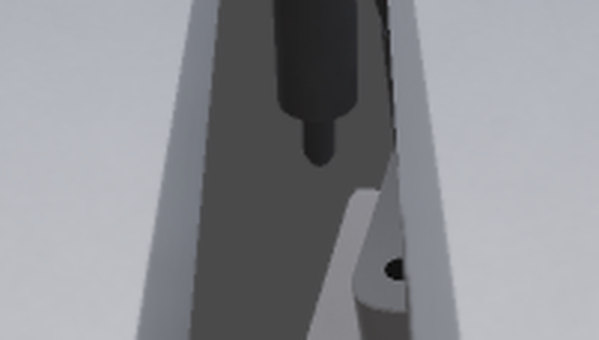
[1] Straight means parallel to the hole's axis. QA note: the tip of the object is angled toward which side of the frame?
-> Left

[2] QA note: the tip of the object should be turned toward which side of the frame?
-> Right

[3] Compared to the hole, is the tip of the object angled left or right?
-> Left.

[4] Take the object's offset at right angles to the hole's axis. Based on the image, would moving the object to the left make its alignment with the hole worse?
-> Yes

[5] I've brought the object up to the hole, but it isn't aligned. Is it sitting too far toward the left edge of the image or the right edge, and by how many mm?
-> The left edge, 10 mm

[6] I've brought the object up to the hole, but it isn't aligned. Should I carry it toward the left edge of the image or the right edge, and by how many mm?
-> The right edge, 10 mm
